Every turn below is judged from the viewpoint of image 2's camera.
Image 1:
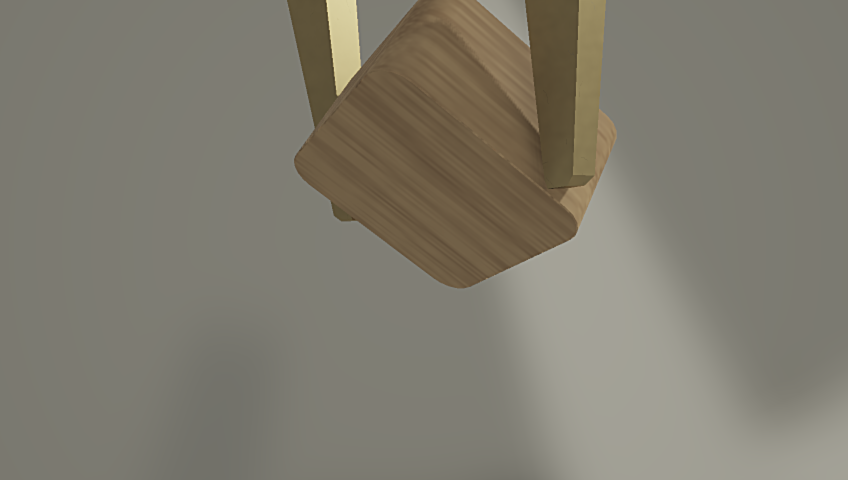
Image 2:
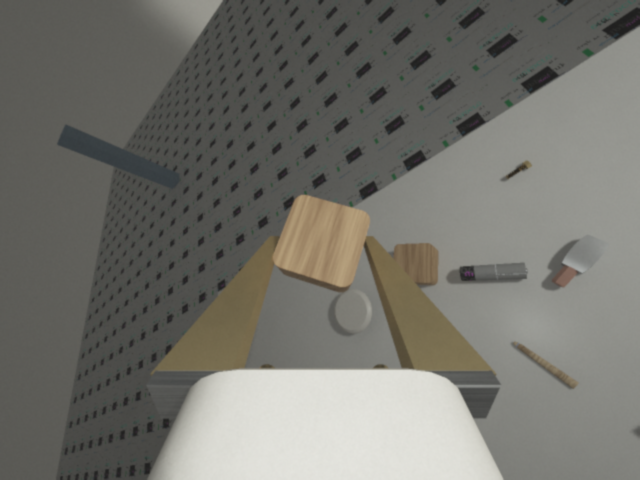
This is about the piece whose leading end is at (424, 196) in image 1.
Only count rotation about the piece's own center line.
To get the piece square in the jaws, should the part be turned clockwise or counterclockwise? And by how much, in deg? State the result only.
18° counterclockwise
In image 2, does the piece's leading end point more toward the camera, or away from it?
away
